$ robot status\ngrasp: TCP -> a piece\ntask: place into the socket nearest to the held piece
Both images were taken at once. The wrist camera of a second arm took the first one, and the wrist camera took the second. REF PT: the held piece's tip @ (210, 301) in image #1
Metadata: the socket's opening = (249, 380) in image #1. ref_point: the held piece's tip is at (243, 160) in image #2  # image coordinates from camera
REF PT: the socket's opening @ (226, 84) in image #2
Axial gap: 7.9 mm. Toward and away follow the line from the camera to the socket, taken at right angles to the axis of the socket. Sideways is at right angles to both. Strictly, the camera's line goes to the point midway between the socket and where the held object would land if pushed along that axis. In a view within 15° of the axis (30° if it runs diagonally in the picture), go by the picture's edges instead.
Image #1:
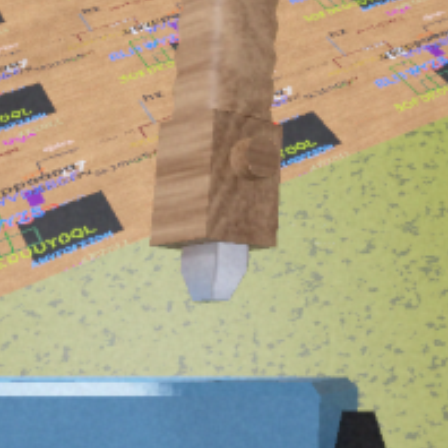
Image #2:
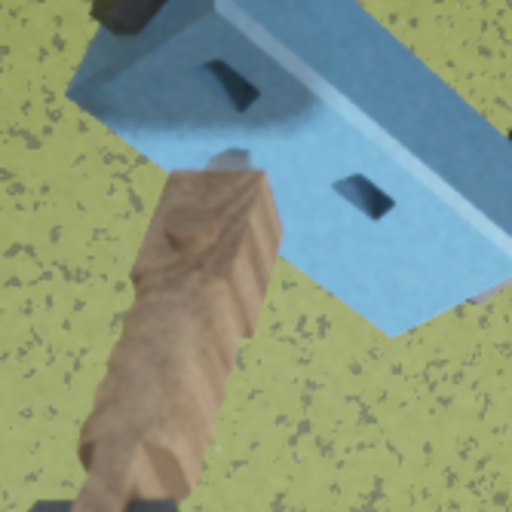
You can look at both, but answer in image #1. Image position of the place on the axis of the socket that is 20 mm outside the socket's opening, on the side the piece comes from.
(260, 184)
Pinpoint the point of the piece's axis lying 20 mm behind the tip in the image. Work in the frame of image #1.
(222, 113)
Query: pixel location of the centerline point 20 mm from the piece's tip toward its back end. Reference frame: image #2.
(188, 319)
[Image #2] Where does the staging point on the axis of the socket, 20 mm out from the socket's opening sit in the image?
(174, 224)
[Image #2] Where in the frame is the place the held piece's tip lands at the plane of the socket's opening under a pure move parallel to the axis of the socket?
(260, 108)
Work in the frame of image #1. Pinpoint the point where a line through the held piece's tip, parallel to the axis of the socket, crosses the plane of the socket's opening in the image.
(204, 380)
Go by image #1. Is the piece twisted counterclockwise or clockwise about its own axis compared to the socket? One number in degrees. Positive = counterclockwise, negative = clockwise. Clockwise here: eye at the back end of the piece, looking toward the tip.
-36
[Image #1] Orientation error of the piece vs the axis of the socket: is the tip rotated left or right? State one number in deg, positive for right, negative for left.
0
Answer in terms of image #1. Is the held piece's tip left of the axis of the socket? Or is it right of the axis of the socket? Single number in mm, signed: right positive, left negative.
-4.3
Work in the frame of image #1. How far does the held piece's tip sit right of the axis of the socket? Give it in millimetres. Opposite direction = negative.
-4.3
